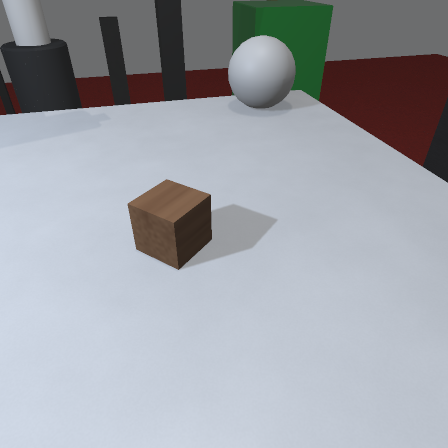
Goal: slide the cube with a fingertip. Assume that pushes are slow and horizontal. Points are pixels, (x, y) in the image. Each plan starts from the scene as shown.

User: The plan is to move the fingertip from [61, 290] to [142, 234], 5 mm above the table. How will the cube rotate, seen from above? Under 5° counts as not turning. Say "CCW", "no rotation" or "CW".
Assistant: CW

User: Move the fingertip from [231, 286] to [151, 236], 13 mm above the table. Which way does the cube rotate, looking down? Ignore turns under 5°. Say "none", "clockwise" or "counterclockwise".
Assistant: clockwise

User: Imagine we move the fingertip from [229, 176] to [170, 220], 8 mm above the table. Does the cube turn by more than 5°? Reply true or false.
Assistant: true

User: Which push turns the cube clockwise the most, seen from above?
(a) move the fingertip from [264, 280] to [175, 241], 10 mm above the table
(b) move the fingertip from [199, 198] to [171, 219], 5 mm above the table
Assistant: (a)

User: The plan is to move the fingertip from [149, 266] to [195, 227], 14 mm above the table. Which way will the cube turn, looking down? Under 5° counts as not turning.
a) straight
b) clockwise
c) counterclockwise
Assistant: c

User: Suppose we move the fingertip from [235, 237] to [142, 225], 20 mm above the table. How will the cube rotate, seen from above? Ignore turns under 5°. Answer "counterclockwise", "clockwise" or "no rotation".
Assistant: clockwise

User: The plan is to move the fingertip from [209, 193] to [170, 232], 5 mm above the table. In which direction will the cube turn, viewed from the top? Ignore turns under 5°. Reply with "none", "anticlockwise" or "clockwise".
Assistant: anticlockwise
